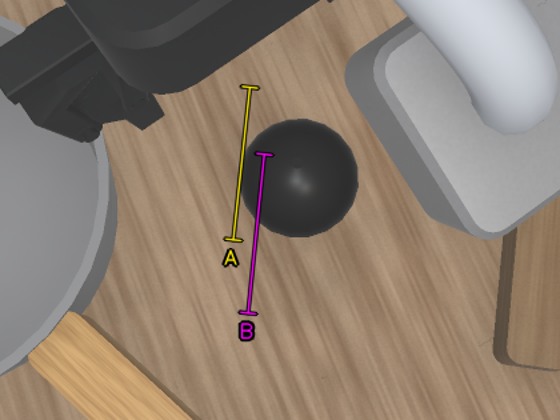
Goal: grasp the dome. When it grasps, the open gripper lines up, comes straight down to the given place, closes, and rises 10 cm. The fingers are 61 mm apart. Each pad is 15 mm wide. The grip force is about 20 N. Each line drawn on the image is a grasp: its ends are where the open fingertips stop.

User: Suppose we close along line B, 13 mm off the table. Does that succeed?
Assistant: No
